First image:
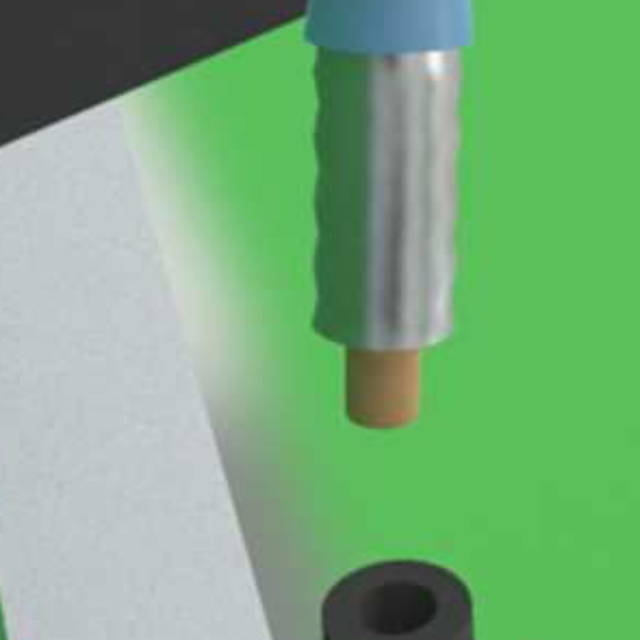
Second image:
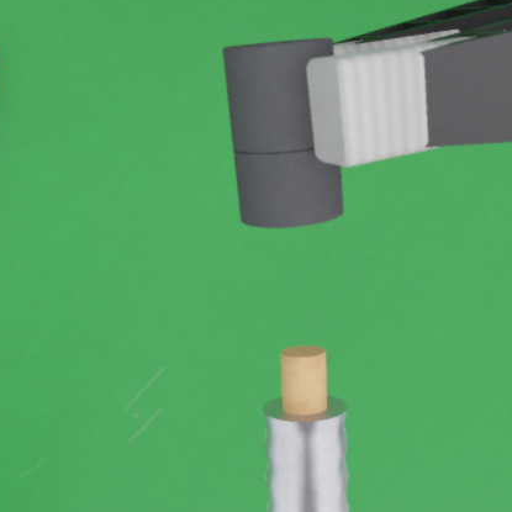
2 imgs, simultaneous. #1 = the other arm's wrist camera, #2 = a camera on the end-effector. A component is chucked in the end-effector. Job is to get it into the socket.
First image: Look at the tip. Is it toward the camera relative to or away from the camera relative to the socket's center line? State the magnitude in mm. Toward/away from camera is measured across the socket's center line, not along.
away, 0.1 mm

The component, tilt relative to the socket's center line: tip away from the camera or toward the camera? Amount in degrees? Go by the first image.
toward, 6°

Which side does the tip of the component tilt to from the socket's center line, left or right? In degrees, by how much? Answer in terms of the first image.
left, 5°
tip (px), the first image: [381, 414]
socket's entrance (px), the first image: [396, 607]
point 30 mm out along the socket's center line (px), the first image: [375, 335]
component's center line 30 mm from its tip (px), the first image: [387, 102]
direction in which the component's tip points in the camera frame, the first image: [-0.02, 0.98, 0.22]
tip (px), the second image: [303, 351]
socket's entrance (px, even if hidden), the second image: [292, 215]
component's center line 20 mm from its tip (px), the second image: [306, 471]
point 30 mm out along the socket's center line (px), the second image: [307, 399]
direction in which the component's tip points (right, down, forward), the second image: [-0.03, -0.97, -0.22]
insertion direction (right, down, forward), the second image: [-0.08, -0.94, -0.34]
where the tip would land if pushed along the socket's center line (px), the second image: [291, 215]
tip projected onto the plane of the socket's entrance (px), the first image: [396, 606]

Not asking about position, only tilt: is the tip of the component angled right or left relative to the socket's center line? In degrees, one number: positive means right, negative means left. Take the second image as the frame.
3

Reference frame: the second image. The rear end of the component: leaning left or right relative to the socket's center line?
left
